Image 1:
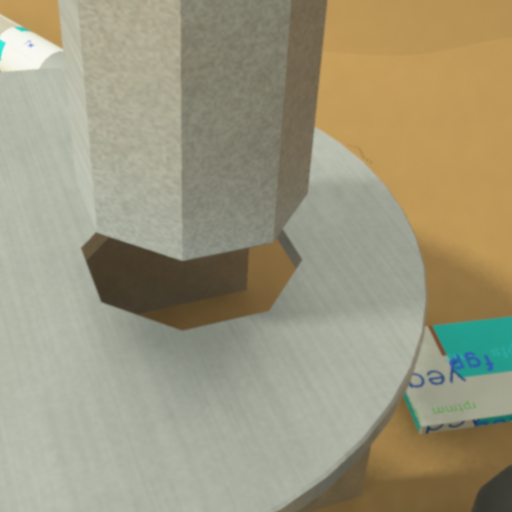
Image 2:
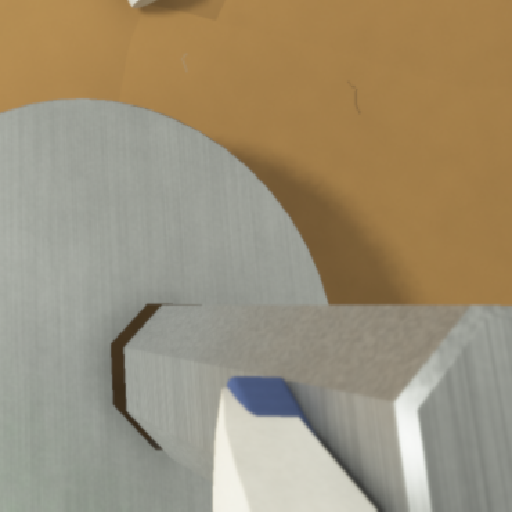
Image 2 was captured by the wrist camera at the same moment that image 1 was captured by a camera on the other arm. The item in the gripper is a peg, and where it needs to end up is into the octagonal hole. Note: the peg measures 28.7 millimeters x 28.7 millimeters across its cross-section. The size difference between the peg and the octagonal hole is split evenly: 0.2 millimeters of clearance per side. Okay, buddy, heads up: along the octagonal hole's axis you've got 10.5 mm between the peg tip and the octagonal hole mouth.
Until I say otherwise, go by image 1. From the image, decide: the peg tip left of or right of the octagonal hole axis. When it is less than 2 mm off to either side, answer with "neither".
neither
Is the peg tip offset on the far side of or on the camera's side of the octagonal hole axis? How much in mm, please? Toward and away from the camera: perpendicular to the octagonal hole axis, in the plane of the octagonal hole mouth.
Camera's side, 0.1 mm
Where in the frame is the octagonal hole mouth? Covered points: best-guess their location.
[192, 253]
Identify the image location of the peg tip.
[192, 194]
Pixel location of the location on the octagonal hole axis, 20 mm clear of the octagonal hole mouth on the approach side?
[192, 133]
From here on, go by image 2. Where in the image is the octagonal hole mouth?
[179, 375]
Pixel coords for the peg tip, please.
[194, 379]
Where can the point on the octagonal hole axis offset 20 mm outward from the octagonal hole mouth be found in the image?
[209, 383]
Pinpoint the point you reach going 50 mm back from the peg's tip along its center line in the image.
[297, 407]
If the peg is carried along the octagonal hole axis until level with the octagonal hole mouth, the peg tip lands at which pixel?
[179, 375]
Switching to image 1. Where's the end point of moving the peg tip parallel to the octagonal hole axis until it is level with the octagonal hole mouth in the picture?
[192, 254]
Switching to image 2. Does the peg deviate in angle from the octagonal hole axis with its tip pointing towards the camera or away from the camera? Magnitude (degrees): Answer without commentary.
0°
